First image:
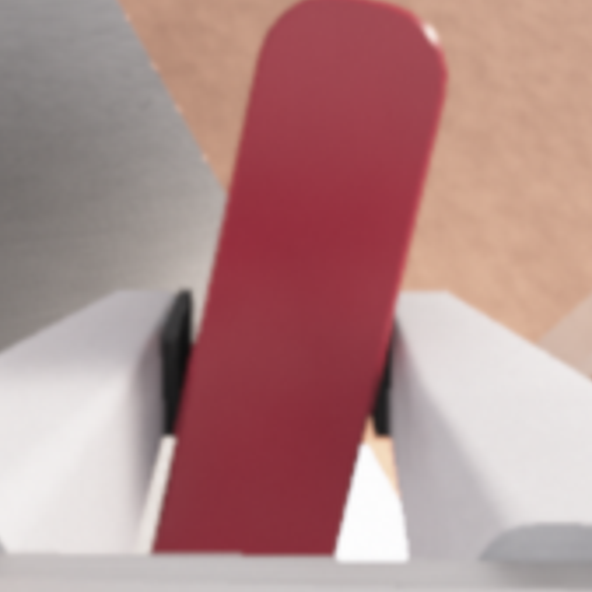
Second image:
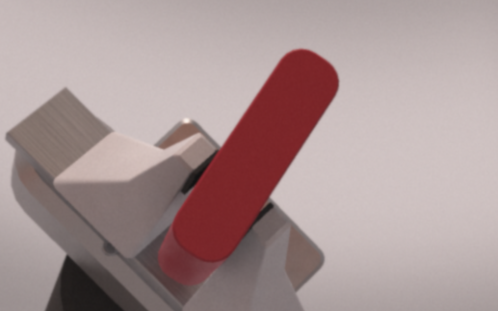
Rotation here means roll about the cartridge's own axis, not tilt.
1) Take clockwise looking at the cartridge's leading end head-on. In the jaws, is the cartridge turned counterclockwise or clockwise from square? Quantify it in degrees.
counterclockwise, 13 degrees

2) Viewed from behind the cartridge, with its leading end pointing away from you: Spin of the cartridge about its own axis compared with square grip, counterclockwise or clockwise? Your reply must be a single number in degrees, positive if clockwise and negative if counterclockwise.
13

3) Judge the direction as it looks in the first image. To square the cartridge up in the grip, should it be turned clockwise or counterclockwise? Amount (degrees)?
counterclockwise, 13 degrees

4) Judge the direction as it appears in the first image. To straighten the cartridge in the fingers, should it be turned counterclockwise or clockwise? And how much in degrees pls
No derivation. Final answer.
counterclockwise, 13 degrees
